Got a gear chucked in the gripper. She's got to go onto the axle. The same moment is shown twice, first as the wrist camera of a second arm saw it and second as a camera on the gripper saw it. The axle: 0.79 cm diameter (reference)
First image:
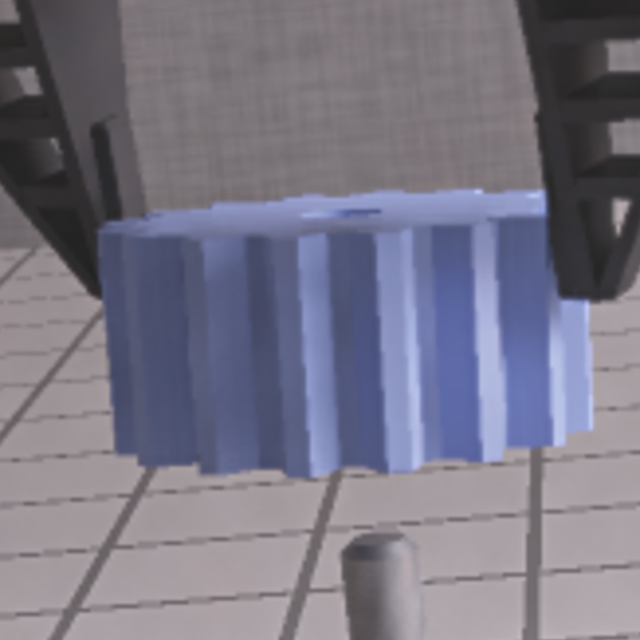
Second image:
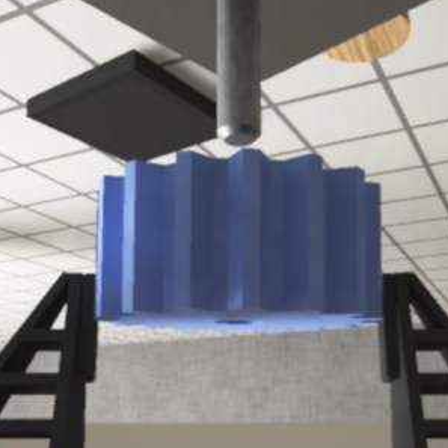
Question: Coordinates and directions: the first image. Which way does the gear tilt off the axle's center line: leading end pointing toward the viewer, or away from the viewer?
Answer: toward
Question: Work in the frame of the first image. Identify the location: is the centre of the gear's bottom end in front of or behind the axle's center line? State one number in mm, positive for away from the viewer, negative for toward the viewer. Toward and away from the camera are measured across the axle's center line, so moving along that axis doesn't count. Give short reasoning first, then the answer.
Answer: The first image: leading end at [353, 433], axle at [377, 538]
The second image: leading end at [238, 196], axle at [239, 140]
Let g be the gap along the axis, d the offset away from the first image's camera, and s the offset to the right in the first image
s ≈ -1.3 mm
In the first image it looks 10.3 mm out along the axis: 0.97 g + 0.26 d = 10.3
In the second image it looks -0.1 mm across the axis (right is positive): 0.52 d - 0.85 s = -0.1
Solving: g = 11.2 mm, d = -2.3 mm
Final answer: -2.3
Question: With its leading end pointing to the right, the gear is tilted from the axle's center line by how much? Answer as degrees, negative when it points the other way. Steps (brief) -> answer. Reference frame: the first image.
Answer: Leading end at [353, 433]
20 mm back along its center line: [341, 225]
If it were straight, that would be at [332, 228]
The difference has a component of 9.9 px to the right
At about 10.46 px/mm, that's 9.9 / 10.46 = 0.9 mm
Its tail end leans asin(0.9 / 20) = 3° that way, so its leading end points to the left
Final answer: -3
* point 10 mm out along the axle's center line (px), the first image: [367, 440]
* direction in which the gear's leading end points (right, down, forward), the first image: [0.06, 0.97, 0.25]
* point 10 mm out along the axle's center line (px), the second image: [239, 194]
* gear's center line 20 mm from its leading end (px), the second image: [238, 315]
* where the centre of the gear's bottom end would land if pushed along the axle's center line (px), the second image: [238, 133]
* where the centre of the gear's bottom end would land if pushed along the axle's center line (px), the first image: [365, 545]
